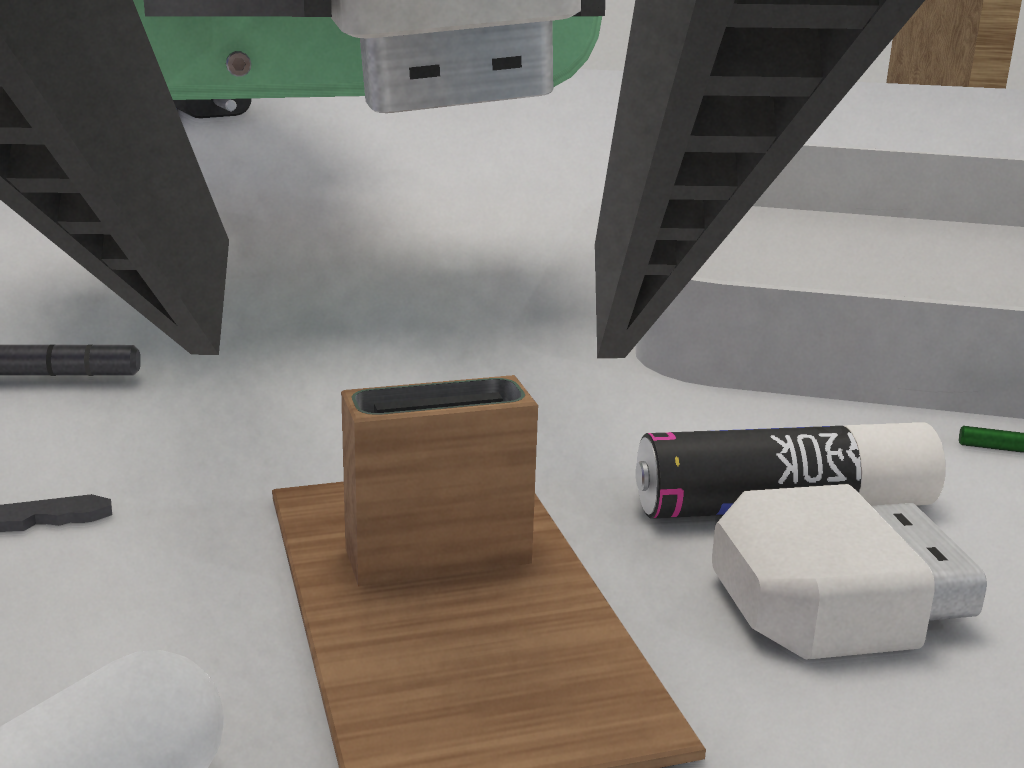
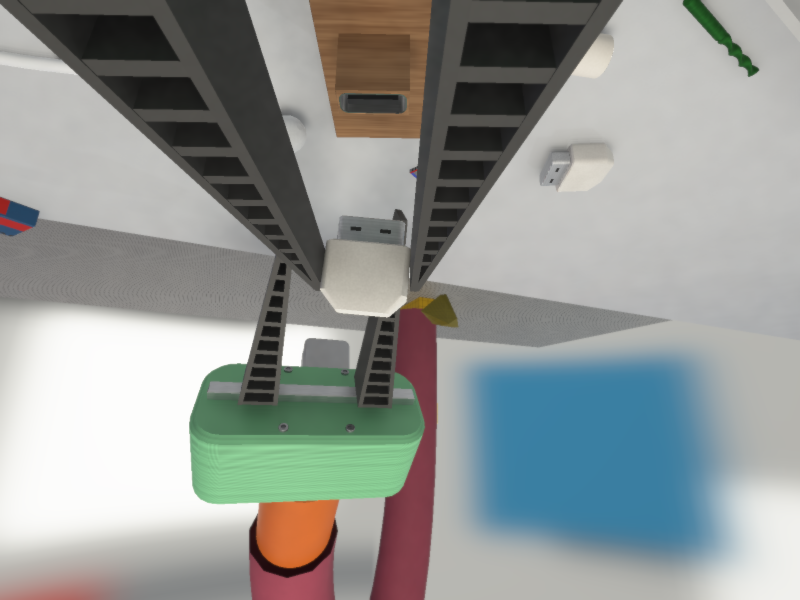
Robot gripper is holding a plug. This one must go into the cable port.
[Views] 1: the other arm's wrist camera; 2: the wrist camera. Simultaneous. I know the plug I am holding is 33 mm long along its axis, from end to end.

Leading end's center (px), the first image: (459, 96)
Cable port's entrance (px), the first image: (439, 395)
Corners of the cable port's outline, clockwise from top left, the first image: (352, 391), (509, 378), (526, 399), (362, 415)
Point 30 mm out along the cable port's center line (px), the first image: (440, 192)
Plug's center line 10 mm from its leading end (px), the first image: (455, 14)
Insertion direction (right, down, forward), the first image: [-0.03, 0.92, 0.39]
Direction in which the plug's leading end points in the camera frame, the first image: [0.03, 0.87, 0.49]
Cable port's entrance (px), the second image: (373, 103)
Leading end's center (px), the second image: (372, 222)
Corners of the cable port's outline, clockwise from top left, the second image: (339, 94), (405, 95), (405, 112), (342, 111)
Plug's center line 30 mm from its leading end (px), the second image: (363, 304)
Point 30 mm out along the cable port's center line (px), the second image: (371, 174)
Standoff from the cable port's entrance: 44.2 mm
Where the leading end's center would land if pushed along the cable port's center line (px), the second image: (375, 120)
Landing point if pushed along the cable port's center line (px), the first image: (456, 418)
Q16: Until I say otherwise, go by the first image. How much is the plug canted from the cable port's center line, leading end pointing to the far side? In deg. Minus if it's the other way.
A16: 6
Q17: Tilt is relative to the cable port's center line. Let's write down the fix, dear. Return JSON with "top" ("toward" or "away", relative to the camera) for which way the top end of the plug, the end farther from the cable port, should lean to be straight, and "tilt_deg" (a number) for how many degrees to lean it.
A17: {"top": "away", "tilt_deg": 6}
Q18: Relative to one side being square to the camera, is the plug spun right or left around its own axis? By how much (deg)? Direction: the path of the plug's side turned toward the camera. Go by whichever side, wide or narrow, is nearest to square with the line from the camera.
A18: Right, 14 degrees
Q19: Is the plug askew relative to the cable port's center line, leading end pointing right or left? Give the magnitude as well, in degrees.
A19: Right, 4 degrees
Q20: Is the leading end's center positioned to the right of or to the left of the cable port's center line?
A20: Right
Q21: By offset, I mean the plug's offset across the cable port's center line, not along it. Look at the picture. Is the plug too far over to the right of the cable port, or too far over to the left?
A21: right
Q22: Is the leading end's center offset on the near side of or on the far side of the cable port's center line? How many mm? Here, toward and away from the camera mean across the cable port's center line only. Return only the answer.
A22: Near side, 7.9 mm
